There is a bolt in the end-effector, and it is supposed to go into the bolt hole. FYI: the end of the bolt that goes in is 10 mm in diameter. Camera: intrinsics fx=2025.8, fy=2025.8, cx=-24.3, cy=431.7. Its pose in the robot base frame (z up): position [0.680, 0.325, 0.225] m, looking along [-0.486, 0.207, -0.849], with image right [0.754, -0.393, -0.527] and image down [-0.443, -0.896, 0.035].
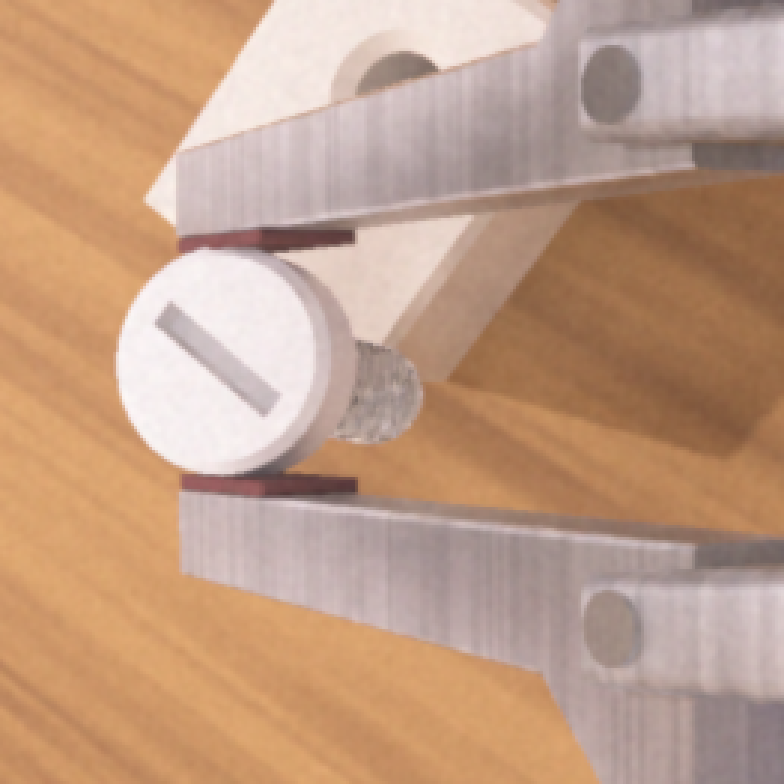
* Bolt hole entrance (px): (394, 98)
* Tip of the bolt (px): (376, 395)
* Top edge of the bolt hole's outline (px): (401, 48)
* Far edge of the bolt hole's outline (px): (347, 95)
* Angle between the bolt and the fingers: 51°
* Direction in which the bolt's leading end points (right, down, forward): [0.49, 0.06, 0.87]
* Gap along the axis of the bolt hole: 7.0 mm
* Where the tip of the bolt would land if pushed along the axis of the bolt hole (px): (401, 394)
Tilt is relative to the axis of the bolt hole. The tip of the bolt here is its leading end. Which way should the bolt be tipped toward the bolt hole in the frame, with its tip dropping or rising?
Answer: rising
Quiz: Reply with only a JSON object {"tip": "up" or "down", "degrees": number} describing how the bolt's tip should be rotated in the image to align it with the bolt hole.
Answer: {"tip": "up", "degrees": 6}
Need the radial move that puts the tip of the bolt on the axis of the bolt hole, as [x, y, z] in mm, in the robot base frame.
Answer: [13.1, 27.3, 0.0]
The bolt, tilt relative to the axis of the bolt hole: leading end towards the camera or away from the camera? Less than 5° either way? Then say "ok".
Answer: ok
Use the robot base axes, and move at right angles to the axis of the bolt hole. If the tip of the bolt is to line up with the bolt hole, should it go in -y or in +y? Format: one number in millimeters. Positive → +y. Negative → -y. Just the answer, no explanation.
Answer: 27.3
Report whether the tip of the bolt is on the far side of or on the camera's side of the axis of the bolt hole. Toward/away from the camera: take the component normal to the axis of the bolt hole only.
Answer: Camera's side
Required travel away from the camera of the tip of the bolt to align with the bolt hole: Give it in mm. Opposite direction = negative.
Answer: 5.3
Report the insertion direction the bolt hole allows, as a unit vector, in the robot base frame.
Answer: [0.00, 0.00, -1.00]
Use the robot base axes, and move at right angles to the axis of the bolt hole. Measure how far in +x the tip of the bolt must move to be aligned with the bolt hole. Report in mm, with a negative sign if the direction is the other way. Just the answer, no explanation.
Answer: 13.1
